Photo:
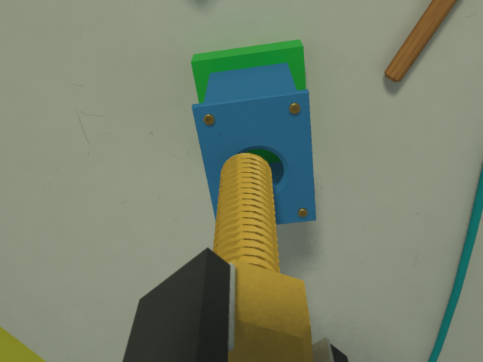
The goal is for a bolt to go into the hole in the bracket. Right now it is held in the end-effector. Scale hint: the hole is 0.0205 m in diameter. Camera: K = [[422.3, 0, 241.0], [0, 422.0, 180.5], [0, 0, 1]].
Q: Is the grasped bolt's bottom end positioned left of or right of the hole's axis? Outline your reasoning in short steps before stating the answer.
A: Leading end at (246, 174), hole at (258, 173)
Gap along the axis ≈ 3.3 mm
Pushed straight in, it lands at (245, 169)
Its miss has a component of 12.2 px left
Scale that way ≈ 2.54 px/mm
Offset = 12.2 / 2.54 = 4.8 mm
=> left
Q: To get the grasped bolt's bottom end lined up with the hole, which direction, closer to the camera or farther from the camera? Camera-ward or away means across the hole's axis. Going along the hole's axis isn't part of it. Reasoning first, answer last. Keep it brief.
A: Leading end at (246, 174), hole at (258, 173)
Gap along the axis ≈ 3.3 mm
Pushed straight in, it lands at (245, 169)
Its miss has a component of 4.4 px closer to the camera
Scale that way ≈ 2.2 px/mm
Offset = 4.4 / 2.2 = 2.0 mm
=> farther
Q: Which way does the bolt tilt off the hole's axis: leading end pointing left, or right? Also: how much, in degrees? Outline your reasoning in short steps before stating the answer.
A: Leading end at (246, 174)
50 mm back along its center line: (245, 266)
If it were straight, that would be at (247, 261)
The difference has a component of 2.9 px left
At about 3.5 px/mm, that's 2.9 / 3.5 = 0.8 mm
Its tail end leans asin(0.8 / 50) = 1° that way, so its leading end points right
=> 1° right
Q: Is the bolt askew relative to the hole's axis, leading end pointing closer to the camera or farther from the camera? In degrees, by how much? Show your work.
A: Leading end at (246, 174)
50 mm back along its center line: (245, 266)
If it were straight, that would be at (247, 261)
The difference has a component of 4.3 px farther from the camera
At about 2.64 px/mm, that's 4.3 / 2.64 = 1.6 mm
Its tail end leans asin(1.6 / 50) = 2° that way, so its leading end points closer to the camera
=> 2° closer
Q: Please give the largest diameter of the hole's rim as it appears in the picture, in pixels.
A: 52
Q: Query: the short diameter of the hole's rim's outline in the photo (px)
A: 45
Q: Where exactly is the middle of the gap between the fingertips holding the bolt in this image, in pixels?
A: (248, 325)
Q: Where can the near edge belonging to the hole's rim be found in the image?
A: (257, 150)
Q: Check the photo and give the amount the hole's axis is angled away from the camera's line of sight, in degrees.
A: 30
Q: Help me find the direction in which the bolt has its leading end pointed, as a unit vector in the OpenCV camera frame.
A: [0.01, -0.54, 0.84]
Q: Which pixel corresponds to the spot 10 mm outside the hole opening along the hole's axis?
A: (259, 186)
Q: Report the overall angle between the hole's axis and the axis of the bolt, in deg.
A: 2
